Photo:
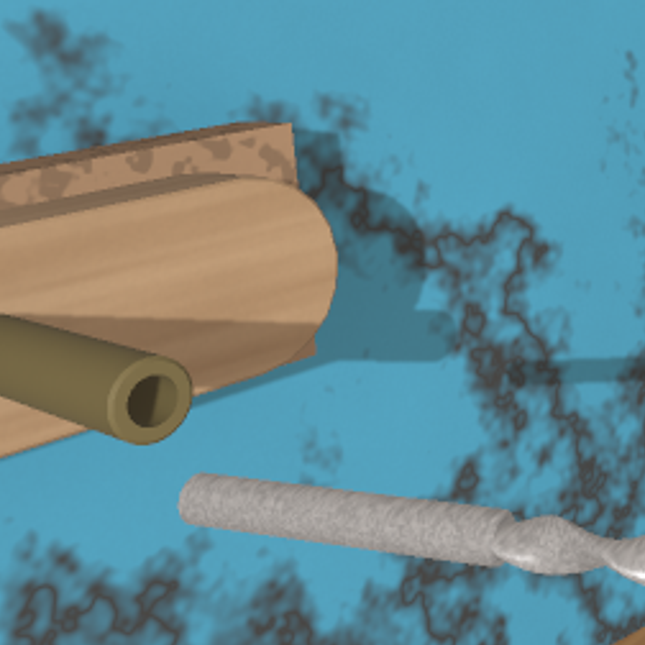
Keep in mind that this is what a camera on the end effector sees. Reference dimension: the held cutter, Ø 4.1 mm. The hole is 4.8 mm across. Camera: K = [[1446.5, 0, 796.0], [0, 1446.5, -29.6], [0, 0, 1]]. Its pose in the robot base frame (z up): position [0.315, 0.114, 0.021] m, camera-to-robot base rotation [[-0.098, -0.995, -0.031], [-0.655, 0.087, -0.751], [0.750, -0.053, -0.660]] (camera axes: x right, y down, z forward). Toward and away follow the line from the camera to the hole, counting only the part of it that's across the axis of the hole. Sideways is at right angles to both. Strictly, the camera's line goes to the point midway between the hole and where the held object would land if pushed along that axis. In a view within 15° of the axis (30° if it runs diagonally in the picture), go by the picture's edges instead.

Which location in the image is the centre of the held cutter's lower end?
[193, 497]
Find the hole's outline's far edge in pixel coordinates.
[175, 409]
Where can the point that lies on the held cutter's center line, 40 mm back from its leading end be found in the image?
[618, 553]
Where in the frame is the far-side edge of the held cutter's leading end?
[206, 503]
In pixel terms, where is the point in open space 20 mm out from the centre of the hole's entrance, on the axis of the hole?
[263, 435]
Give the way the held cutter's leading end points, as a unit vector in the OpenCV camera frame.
[-0.93, 0.04, 0.38]
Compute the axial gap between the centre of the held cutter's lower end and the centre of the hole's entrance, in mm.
15.6 mm
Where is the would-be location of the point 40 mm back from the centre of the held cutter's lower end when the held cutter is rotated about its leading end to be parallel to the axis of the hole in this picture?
[487, 613]
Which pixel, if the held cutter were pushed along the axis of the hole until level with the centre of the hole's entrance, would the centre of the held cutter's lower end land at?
[111, 465]
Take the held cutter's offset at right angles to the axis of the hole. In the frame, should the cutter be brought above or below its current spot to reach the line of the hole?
Above
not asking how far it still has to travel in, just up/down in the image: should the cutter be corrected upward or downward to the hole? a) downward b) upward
b
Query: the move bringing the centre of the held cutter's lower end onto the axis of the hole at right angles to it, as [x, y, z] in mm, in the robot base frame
[4.5, -4.3, 0.0]
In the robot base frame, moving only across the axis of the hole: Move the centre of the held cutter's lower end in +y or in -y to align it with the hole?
-y
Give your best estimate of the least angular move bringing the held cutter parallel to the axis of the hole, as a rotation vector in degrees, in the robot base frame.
[-19, 2, 0]
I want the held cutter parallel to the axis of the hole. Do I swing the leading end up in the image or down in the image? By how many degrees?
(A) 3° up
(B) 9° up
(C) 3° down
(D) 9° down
B
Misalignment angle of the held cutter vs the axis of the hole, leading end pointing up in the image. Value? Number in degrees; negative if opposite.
-9
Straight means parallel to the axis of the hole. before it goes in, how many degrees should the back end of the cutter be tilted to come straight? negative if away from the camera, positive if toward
+17°
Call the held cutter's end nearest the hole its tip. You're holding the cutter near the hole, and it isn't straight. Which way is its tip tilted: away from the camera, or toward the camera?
toward
